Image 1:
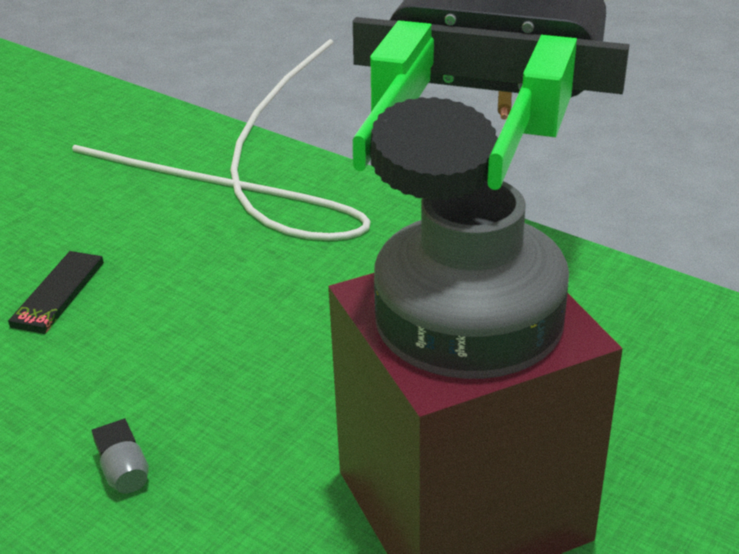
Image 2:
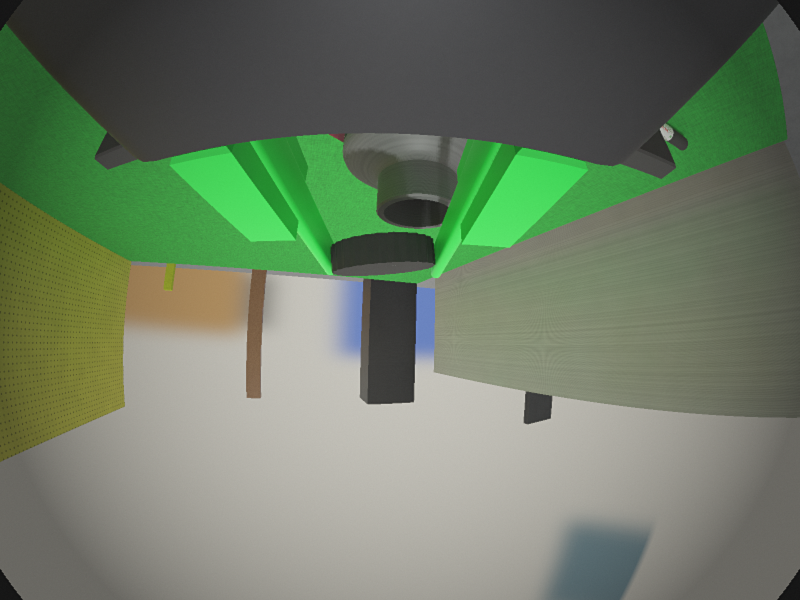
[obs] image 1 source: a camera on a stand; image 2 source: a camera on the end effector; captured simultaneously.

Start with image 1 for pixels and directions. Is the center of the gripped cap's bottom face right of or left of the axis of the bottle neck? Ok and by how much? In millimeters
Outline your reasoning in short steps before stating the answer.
Leading end at (432, 159), bottle neck at (473, 201)
Gap along the axis ≈ 15.6 mm
Pushed straight on, it lands at (431, 194)
Its miss has a component of 41.6 px left
Scale that way ≈ 2.65 px/mm
Offset = 41.6 / 2.65 = 15.7 mm
Answer: left, 15.7 mm

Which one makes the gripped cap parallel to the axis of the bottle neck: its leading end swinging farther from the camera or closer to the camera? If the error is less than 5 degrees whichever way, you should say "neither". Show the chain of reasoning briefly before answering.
Leading end at (432, 159)
10 mm back along its center line: (434, 137)
If it were straight, that would be at (432, 135)
The difference has a component of 1.9 px closer to the camera
At about 1.36 px/mm, that's 1.9 / 1.36 = 1.4 mm
Its back end leans asin(1.4 / 10) = 8° that way, so its leading end points farther from the camera
Answer: closer

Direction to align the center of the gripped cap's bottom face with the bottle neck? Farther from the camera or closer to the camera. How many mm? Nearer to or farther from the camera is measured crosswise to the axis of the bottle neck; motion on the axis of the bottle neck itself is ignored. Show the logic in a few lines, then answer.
Image 1: leading end at (432, 159), bottle neck at (473, 201)
Image 2: leading end at (382, 244), bottle neck at (418, 214)
Let g be the gap along the axis, d the offset away from image 1's camera, and s the offset to the right in image 1
s ≈ -15.7 mm
In image 1 it looks 15.2 mm out along the axis: 0.84 g + 0.54 d + 0.01 s = 15.2
In image 2 it looks 13.5 mm out along the axis: 0.91 g - 0.4 d - 0.06 s = 13.5
Solving: g = 15.6 mm, d = 4.1 mm
Answer: closer, 4.1 mm
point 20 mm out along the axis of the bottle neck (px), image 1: (474, 155)
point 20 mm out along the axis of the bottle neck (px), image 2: (417, 255)
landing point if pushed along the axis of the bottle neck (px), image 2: (383, 212)

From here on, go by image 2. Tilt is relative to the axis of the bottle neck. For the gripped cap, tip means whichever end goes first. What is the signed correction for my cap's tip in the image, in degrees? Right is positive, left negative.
6°

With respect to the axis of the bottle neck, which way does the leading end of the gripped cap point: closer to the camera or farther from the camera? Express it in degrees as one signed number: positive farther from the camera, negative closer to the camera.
-7

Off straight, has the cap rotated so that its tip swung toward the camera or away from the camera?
Toward the camera
